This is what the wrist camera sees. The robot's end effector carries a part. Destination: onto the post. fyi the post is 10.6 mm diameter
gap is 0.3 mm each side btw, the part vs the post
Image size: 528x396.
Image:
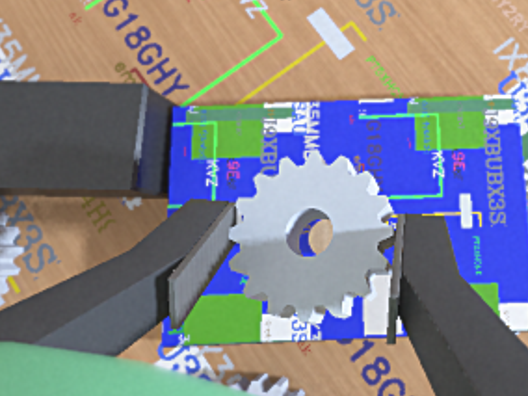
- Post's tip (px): [328, 238]
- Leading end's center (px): [320, 241]
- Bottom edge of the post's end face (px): [327, 257]
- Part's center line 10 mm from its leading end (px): [311, 234]
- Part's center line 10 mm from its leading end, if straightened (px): [314, 240]
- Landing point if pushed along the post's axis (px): [328, 241]

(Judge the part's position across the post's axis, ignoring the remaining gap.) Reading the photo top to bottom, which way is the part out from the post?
Toward the bottom

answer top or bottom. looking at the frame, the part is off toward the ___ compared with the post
bottom

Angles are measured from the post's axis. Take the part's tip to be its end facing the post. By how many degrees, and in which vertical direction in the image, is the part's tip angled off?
9° down

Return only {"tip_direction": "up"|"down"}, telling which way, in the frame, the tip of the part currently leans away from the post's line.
{"tip_direction": "down"}

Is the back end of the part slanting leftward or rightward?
It slants leftward.
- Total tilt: 10 deg
